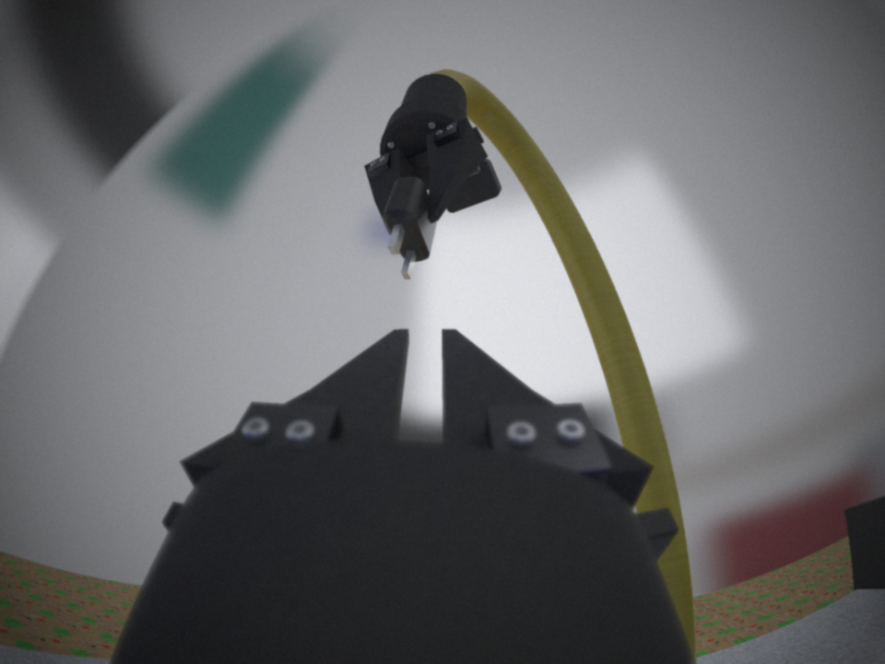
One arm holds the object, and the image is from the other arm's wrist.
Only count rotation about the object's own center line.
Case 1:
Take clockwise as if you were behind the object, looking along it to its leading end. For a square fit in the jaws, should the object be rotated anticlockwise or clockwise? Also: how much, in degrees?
clockwise, 15°
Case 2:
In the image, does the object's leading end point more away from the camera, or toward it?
toward
